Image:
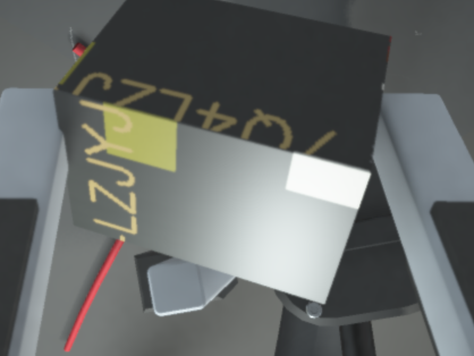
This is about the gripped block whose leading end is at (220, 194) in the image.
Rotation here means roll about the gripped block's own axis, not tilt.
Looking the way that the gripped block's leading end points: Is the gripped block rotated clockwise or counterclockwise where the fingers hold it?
clockwise
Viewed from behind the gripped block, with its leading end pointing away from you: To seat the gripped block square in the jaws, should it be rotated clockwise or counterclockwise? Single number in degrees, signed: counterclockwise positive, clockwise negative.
20
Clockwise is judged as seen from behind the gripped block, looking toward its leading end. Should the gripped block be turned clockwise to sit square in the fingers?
no
